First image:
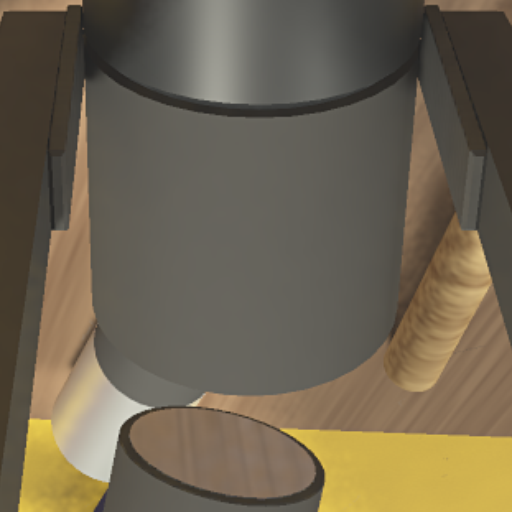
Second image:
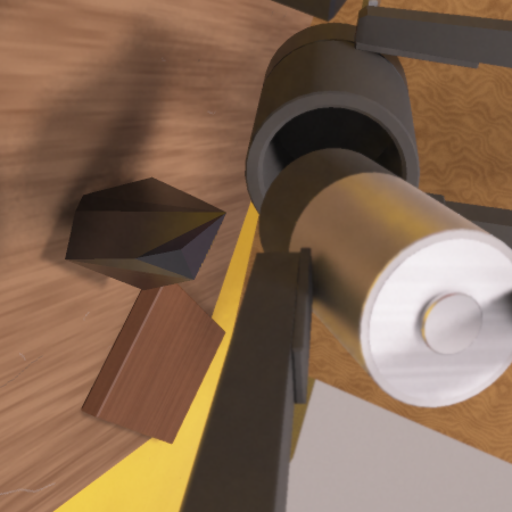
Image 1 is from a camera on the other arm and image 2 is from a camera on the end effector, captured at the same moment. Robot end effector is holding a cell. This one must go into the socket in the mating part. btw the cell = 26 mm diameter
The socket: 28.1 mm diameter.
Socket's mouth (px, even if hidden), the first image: (243, 294)
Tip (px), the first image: (222, 450)
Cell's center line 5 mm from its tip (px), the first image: (214, 487)
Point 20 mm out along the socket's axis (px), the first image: (240, 425)
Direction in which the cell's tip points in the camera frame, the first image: [0.19, -0.97, -0.16]
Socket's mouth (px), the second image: (332, 175)
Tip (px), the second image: (328, 219)
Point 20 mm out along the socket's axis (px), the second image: (330, 218)
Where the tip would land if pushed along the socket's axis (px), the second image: (331, 165)
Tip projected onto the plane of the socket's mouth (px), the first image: (225, 290)
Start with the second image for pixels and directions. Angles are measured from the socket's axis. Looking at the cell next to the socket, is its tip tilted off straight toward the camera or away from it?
Its tip is tilted off away from the camera.
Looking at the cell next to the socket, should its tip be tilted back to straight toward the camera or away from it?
Its tip should be tilted back toward the camera.
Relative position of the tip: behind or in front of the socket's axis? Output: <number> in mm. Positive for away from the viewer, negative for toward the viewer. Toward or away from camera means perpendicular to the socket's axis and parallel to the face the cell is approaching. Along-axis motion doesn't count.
-2
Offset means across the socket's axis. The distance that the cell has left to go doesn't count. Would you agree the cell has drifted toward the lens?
Yes
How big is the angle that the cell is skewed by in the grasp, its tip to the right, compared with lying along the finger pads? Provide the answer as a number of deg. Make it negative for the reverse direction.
-20
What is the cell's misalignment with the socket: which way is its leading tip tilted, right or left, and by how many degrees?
Left, 20 degrees
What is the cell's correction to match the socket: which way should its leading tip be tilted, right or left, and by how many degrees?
Right, 20 degrees
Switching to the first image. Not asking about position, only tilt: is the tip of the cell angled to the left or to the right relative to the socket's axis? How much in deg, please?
10° right
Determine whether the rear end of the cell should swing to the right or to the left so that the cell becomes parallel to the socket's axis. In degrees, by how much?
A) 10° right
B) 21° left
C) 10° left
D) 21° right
A
